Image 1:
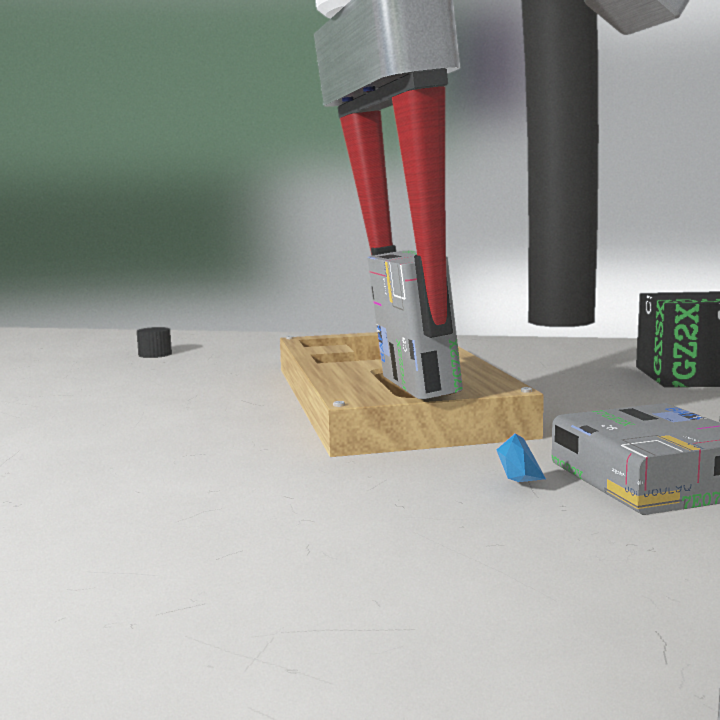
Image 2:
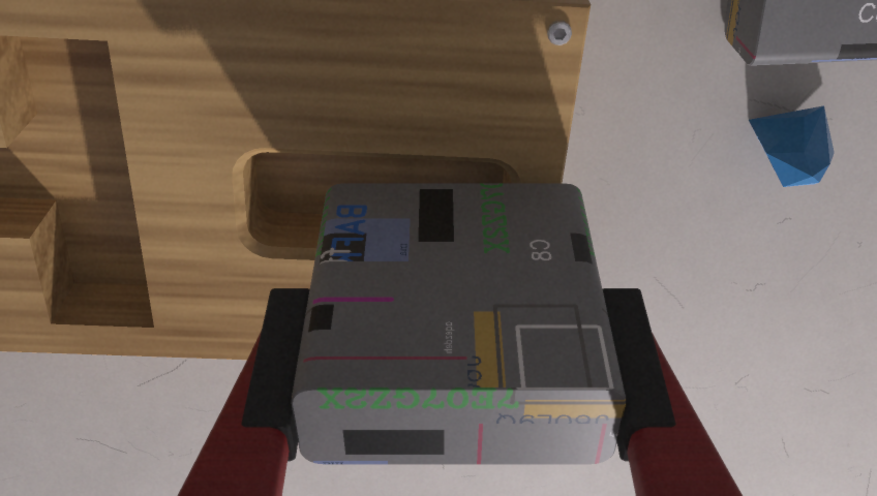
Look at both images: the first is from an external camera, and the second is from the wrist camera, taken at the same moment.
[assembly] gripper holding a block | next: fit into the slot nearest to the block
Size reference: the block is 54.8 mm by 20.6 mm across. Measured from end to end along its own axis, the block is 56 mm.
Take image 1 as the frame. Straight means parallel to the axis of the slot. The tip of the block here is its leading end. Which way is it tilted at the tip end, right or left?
right
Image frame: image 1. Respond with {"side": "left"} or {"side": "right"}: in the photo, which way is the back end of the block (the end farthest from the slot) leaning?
{"side": "left"}
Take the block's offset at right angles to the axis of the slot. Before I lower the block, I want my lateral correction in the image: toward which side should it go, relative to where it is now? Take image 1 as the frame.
The left.
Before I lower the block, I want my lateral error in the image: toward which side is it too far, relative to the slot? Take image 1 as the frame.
The right.
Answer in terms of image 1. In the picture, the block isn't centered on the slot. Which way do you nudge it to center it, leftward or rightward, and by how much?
Leftward, 4.4 mm
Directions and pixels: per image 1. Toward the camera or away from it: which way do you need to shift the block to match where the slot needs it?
Away
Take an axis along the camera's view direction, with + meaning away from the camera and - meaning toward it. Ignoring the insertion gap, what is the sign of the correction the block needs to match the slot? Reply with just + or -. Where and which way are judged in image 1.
+
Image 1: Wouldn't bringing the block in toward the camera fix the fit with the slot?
No
